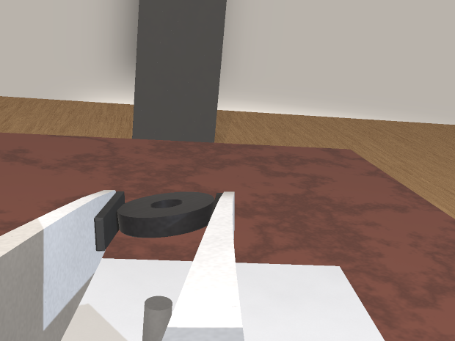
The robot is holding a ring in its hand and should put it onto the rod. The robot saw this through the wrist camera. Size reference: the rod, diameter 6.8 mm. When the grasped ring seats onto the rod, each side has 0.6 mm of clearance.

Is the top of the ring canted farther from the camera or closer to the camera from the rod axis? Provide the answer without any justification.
farther
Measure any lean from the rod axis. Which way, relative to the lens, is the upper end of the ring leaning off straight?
Away from the lens
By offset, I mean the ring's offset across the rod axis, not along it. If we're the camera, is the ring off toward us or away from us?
away from us
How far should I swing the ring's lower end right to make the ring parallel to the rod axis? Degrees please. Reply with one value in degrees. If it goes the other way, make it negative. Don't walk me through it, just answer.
-10
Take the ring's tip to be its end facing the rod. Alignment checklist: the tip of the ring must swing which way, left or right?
left
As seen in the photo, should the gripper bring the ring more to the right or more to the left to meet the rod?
It should bring it more to the left.
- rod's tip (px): (158, 303)
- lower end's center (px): (168, 222)
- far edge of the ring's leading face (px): (169, 210)
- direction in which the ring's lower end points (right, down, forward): [0.08, 0.99, 0.14]
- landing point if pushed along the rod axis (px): (163, 296)
